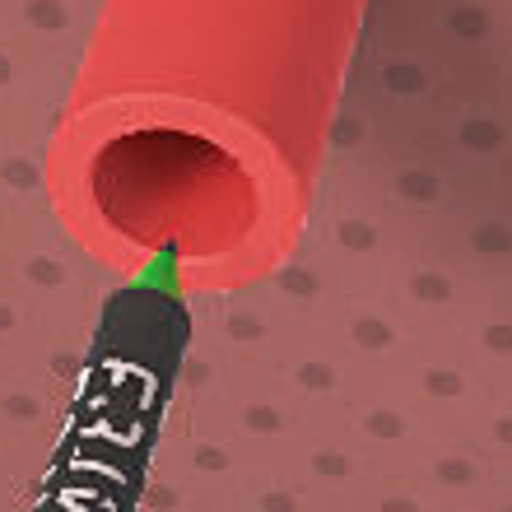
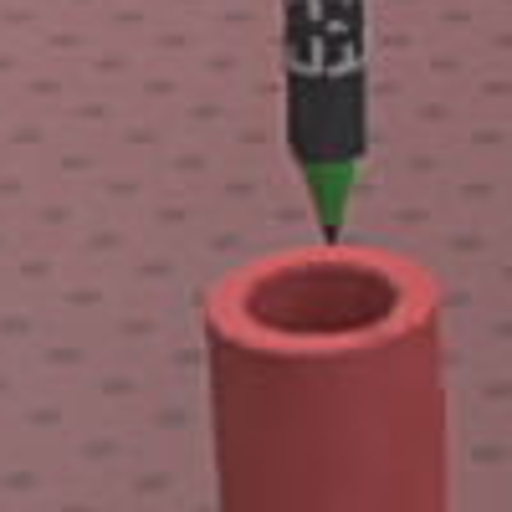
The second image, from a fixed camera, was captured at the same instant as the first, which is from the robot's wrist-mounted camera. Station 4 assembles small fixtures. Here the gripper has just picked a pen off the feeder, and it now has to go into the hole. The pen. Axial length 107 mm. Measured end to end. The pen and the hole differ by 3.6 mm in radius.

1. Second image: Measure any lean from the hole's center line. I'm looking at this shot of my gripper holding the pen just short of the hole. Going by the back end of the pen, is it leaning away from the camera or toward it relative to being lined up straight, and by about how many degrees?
Away from the camera, 2°
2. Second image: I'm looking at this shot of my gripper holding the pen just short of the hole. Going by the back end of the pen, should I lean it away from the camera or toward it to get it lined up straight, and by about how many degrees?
Toward the camera, 2°
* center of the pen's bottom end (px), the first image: [171, 243]
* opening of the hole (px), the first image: [173, 198]
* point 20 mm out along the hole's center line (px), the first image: [120, 358]
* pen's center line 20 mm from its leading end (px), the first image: [120, 401]
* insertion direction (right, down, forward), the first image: [0.18, -0.69, 0.70]
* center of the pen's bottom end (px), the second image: [331, 244]
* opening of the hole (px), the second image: [321, 297]
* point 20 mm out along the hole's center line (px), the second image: [310, 113]
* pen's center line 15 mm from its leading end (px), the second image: [326, 102]
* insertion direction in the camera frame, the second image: [0.05, 0.87, 0.50]
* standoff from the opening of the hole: 5.9 mm
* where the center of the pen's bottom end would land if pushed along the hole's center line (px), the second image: [334, 297]
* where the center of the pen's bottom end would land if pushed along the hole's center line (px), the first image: [186, 197]
